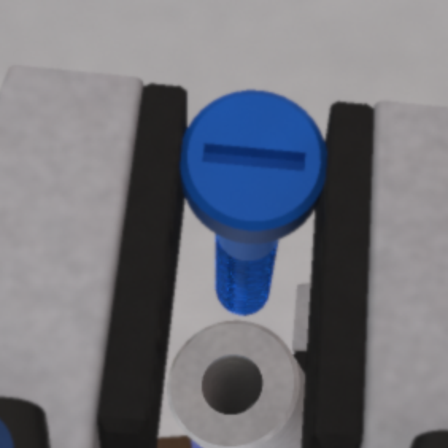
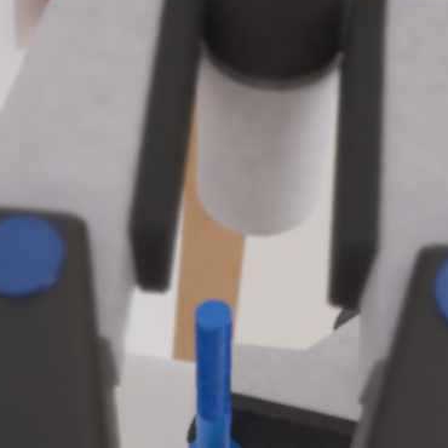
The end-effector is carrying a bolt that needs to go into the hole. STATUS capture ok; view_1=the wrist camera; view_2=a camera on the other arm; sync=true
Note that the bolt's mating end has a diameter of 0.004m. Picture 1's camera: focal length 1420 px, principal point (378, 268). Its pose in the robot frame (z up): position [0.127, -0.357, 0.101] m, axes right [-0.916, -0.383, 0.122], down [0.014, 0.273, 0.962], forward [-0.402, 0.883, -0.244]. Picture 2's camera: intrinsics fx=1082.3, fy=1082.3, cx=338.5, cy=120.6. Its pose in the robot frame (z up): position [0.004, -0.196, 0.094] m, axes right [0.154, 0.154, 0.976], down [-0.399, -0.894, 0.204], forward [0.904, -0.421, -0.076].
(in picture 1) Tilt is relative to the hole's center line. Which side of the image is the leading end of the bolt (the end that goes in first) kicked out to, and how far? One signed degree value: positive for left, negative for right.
11°

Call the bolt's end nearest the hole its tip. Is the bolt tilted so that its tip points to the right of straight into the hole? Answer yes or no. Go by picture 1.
no

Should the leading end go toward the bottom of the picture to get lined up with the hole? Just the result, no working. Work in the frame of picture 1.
yes

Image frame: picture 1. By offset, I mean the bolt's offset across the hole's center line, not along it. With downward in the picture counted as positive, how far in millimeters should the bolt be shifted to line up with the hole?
+3.2 mm

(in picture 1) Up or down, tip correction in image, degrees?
Down 3°

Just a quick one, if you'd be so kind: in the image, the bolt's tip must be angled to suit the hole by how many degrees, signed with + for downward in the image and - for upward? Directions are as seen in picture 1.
+3°
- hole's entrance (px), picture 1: (232, 384)
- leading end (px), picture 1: (243, 289)
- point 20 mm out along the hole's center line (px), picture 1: (182, 328)
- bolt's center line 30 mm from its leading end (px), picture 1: (253, 164)
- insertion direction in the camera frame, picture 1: [0.08, 0.28, 0.96]
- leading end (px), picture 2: (213, 313)
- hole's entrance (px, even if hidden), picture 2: (259, 186)
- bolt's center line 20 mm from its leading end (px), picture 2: (213, 423)
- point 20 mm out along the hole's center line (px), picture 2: (249, 291)
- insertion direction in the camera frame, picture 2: [0.11, -0.61, -0.79]
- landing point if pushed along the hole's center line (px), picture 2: (217, 217)
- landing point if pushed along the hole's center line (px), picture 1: (279, 346)

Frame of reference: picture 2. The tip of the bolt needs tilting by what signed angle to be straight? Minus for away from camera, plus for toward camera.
+11°

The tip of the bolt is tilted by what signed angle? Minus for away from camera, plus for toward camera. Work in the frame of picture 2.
-11°
